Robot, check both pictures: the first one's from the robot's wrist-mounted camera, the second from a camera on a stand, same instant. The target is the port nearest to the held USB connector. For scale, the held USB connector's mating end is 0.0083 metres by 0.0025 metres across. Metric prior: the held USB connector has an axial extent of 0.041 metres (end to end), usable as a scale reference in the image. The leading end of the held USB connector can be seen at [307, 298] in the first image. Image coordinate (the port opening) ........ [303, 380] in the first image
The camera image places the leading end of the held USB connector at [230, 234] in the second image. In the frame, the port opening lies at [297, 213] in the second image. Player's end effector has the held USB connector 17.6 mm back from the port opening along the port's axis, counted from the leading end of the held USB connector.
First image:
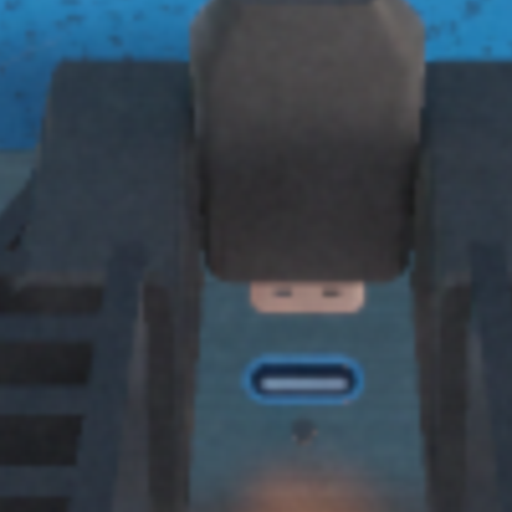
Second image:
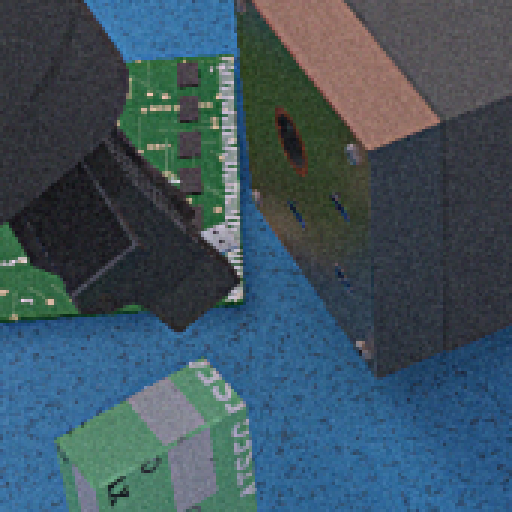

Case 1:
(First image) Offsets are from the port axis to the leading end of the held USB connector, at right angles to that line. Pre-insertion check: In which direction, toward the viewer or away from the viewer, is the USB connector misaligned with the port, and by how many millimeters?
Toward the viewer, 2 mm
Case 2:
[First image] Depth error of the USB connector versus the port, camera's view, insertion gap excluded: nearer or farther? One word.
nearer
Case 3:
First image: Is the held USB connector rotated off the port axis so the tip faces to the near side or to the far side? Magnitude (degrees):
0°
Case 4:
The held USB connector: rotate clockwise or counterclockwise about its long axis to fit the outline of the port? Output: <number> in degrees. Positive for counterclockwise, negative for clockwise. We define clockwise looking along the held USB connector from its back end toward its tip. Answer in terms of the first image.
0
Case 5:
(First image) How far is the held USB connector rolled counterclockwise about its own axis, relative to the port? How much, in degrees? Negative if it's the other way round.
0
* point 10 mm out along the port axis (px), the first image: [304, 323]
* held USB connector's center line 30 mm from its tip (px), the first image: [307, 83]
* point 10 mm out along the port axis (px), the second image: [260, 228]
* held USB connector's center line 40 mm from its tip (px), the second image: [77, 297]
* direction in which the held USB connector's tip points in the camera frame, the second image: [0.88, -0.35, 0.32]
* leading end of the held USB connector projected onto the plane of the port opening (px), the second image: [296, 208]
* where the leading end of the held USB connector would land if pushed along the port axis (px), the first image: [305, 400]
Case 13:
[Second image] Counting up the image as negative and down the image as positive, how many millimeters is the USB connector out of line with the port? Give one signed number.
-1 mm
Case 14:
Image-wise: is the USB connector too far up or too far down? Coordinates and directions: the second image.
Too far up
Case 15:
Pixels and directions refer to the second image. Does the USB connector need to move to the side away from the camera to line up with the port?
Yes
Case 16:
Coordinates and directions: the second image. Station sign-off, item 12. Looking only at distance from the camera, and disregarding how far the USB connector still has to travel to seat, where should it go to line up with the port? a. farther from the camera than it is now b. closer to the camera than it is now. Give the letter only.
a
